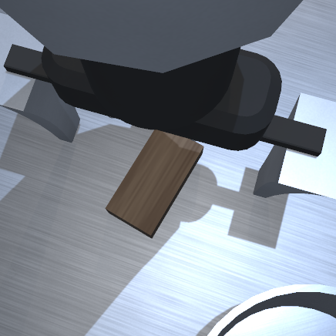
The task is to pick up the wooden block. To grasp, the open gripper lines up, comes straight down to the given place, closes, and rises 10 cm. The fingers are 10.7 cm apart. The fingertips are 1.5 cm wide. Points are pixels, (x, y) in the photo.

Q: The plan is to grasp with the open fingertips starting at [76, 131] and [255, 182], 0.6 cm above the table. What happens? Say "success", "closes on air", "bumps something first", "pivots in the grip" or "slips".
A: success
